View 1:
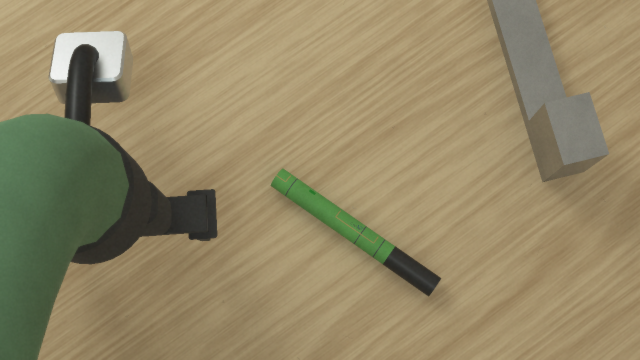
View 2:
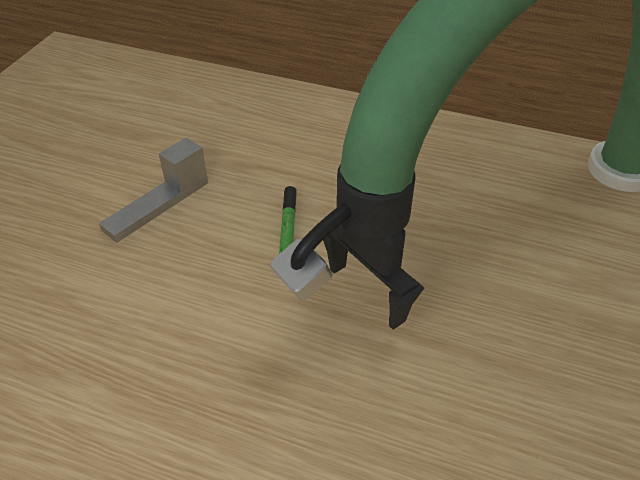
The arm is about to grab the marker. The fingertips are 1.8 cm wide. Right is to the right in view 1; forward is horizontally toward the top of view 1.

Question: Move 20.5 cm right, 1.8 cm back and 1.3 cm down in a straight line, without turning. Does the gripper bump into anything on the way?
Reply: No.
